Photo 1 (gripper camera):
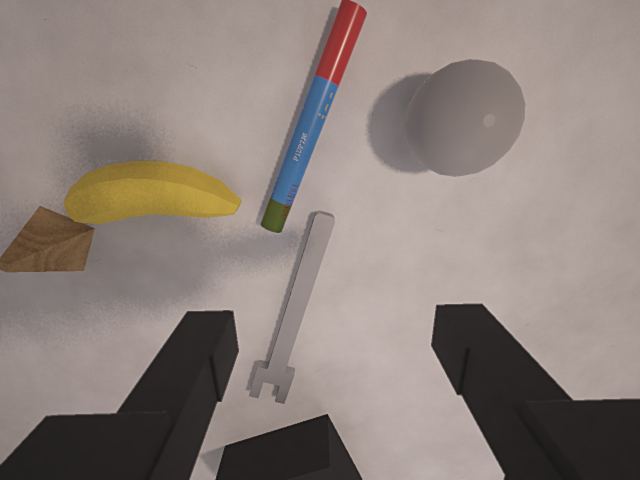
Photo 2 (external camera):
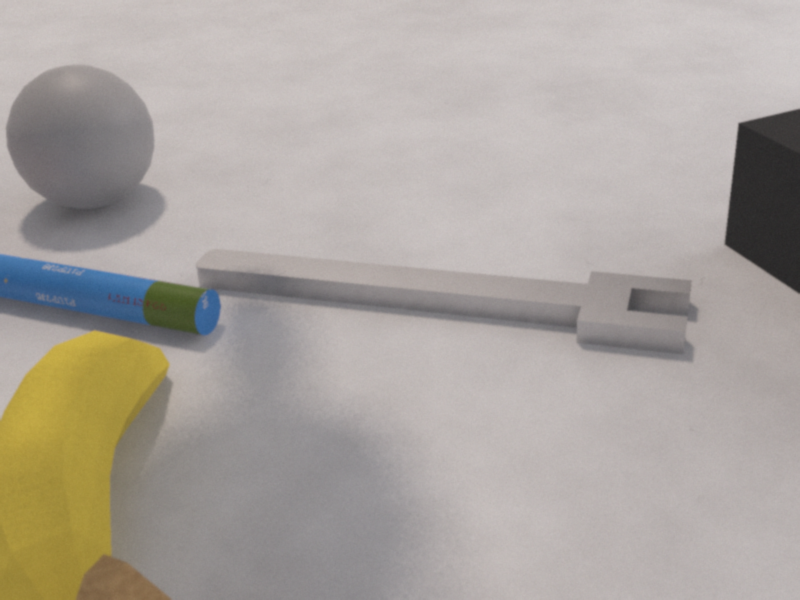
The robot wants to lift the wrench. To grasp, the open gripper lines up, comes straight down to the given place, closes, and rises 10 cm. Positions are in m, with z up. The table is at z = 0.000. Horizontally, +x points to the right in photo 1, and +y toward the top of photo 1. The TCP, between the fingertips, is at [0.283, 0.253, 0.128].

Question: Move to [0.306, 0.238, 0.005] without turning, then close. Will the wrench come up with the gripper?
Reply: No

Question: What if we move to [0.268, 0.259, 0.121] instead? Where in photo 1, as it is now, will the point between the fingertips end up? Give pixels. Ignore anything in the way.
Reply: [291, 300]

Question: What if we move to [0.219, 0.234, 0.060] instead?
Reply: [215, 282]

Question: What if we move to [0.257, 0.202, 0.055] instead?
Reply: [284, 324]

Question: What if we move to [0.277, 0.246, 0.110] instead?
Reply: [317, 313]

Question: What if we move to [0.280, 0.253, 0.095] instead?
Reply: [324, 281]

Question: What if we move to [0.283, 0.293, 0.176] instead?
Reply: [359, 296]

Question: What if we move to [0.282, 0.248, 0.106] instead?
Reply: [330, 303]
